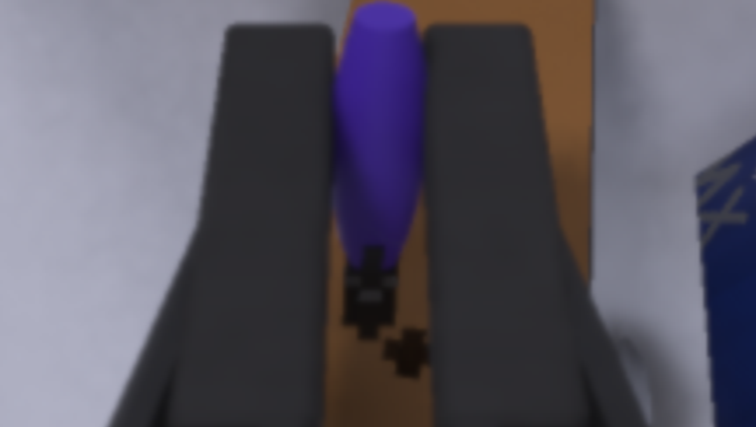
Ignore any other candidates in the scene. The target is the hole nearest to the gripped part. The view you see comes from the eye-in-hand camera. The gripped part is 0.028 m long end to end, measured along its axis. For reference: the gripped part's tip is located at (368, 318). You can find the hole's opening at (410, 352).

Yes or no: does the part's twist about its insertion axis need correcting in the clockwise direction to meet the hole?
Yes

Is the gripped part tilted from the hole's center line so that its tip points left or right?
Left

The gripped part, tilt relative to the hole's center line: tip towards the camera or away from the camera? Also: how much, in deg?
Away, 1°
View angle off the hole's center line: 38°
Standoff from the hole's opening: 0.4 cm
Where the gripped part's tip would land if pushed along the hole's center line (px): (368, 352)
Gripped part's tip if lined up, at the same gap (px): (411, 318)
